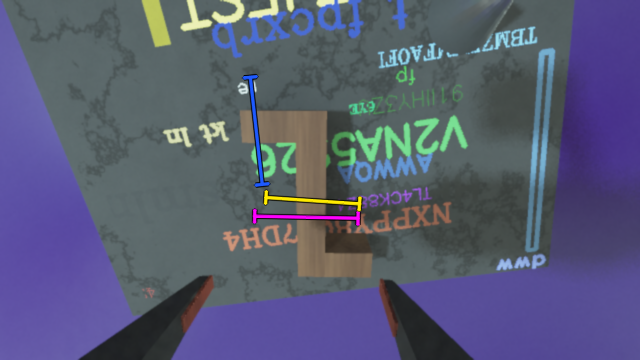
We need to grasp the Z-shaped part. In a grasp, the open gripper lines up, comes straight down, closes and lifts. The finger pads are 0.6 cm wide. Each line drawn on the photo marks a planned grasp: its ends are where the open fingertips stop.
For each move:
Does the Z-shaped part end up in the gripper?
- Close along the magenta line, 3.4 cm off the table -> No
